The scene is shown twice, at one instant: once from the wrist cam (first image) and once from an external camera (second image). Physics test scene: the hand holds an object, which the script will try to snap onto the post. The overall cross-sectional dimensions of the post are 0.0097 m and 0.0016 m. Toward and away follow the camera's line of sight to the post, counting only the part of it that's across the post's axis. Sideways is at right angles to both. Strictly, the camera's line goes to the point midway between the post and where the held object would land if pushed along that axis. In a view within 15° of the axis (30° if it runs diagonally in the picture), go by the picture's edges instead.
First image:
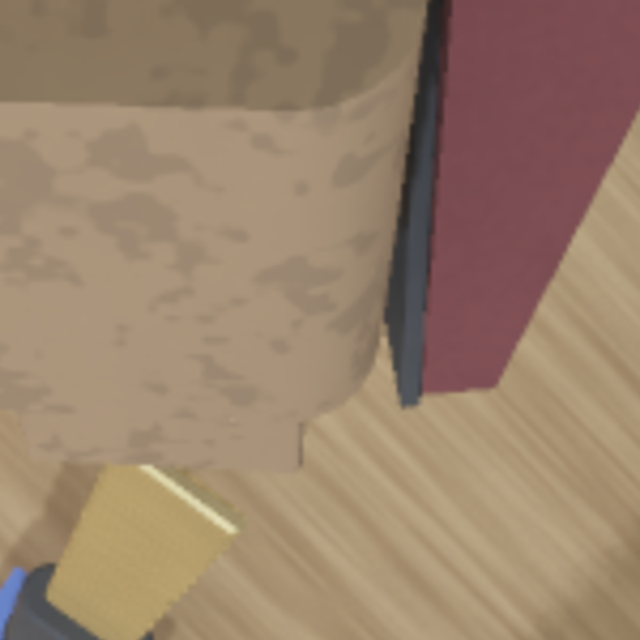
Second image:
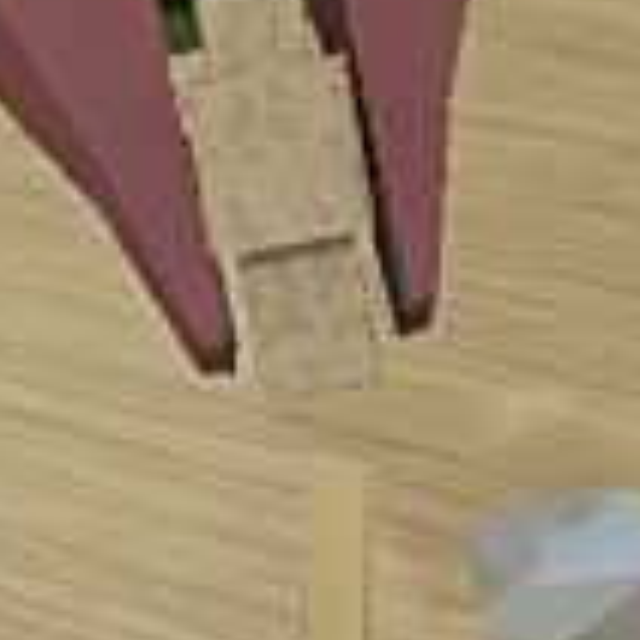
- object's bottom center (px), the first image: (168, 408)
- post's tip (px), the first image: (182, 481)
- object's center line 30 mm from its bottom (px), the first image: (137, 59)
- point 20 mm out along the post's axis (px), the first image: (240, 395)
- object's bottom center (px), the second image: (323, 389)
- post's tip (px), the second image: (340, 458)
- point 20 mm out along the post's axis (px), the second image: (342, 313)
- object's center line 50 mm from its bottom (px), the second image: (251, 10)
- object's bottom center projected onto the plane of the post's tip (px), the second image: (322, 453)
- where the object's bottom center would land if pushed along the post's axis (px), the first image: (148, 445)
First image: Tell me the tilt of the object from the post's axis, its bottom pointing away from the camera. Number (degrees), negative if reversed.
-6
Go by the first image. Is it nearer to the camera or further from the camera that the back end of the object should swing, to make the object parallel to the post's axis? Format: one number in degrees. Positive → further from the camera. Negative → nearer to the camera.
-6
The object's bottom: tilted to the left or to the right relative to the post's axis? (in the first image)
right
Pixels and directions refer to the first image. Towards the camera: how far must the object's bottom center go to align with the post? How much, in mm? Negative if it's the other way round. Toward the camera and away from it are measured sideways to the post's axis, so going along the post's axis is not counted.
0.7
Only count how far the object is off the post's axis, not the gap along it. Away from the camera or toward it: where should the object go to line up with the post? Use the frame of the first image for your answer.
Toward it
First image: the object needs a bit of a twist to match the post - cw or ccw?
cw
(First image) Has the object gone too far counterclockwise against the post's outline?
Yes
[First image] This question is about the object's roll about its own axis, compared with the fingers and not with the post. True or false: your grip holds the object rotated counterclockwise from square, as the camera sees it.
False
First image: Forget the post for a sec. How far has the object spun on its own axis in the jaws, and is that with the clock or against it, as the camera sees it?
9 degrees with the clock
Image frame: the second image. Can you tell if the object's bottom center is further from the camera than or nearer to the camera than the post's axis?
further
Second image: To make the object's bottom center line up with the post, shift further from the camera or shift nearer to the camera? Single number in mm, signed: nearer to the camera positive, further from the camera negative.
1.9
